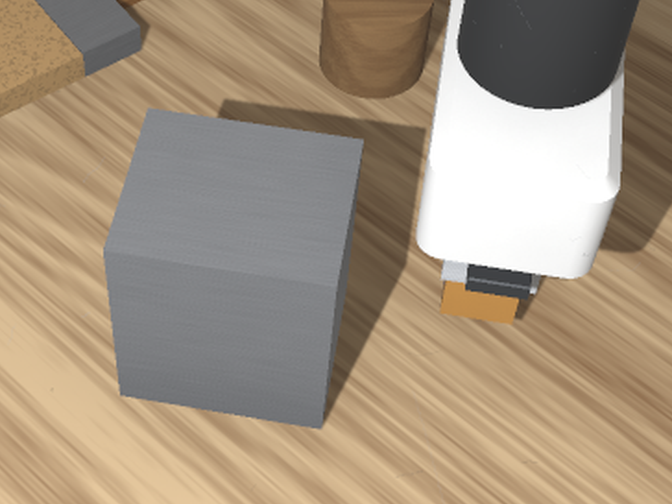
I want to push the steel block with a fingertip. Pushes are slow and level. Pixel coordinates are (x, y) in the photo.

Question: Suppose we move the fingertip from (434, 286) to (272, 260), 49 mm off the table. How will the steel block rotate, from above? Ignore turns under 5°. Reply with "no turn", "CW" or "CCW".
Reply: no turn
